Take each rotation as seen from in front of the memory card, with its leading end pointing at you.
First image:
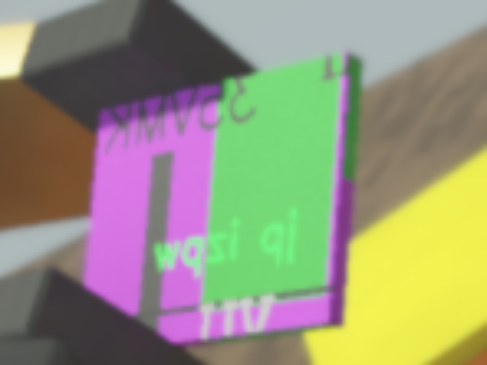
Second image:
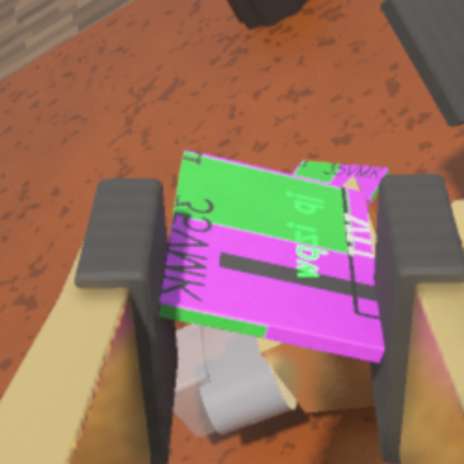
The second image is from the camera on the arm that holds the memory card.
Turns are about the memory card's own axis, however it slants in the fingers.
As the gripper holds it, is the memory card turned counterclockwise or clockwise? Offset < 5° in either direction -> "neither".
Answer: counterclockwise
